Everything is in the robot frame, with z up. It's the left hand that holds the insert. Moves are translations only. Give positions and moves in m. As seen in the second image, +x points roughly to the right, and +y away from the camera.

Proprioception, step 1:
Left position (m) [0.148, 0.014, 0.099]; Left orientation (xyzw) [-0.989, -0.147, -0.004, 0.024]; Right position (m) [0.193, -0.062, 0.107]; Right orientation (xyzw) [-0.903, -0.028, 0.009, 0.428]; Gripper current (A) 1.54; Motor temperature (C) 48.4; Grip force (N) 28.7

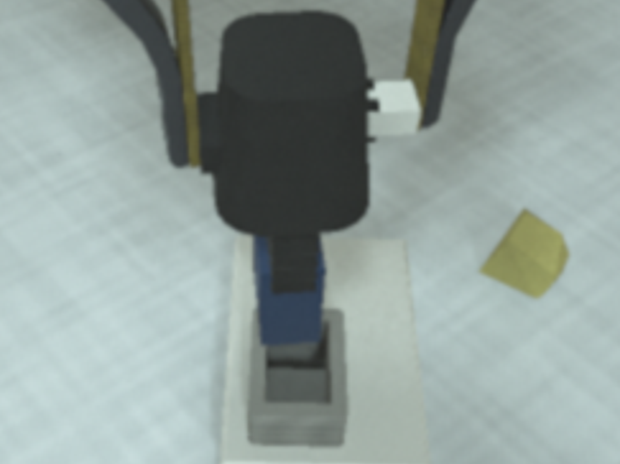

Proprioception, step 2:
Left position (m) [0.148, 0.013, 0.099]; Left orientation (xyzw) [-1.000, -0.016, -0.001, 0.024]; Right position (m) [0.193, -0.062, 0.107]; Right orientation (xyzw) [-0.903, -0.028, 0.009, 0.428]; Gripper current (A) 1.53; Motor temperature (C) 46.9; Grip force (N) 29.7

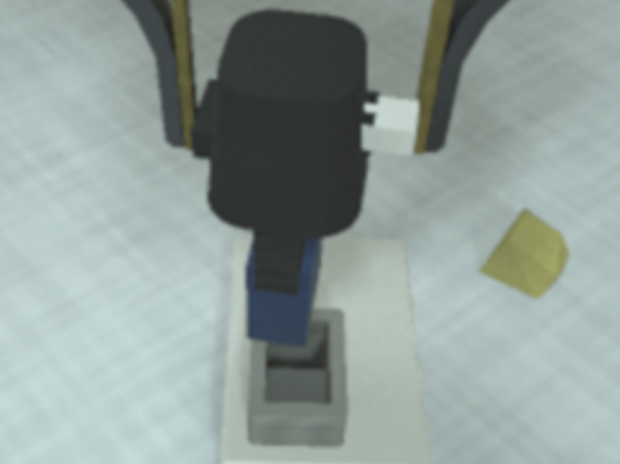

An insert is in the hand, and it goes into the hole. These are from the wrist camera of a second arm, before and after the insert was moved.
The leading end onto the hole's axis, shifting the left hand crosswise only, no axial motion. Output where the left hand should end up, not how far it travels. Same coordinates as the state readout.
[0.151, 0.016, 0.099]
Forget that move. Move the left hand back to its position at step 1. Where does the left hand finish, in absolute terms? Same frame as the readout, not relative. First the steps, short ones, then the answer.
Now at [0.148, 0.013, 0.099]
Move by [0.000, 0.001, 0.000]
x: 0.148 + 0.000 = 0.148
y: 0.013 + 0.001 = 0.014
z: 0.099 + 0.000 = 0.099
Answer: [0.148, 0.014, 0.099]
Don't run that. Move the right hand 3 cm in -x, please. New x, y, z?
[0.163, -0.062, 0.107]
